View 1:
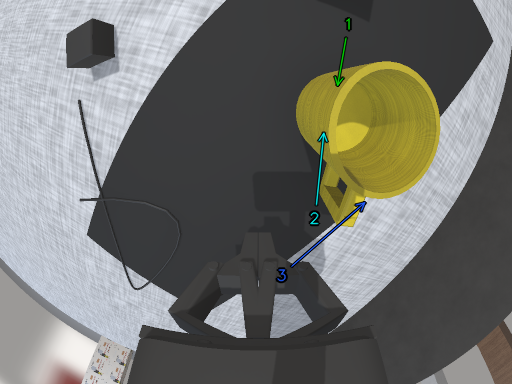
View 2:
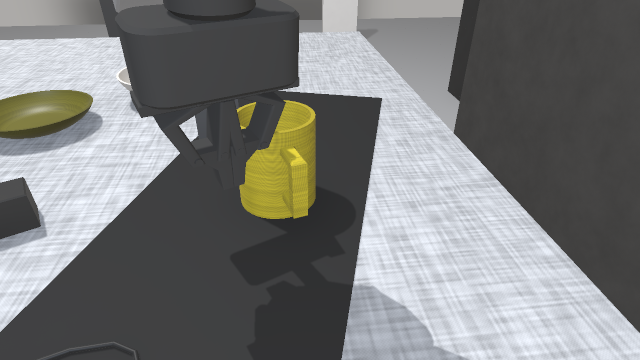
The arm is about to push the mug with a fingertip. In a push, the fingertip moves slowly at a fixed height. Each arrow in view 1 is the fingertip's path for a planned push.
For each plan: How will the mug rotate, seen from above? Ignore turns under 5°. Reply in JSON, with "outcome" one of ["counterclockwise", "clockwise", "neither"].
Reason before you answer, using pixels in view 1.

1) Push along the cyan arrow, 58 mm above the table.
Center of mass: [352, 129]
Path: [316, 204] to [323, 133]
Looking along the push, its line passes 28 mm left of the center of mass.
Pushing on the left turns it clockwise.
Answer: {"outcome": "clockwise"}
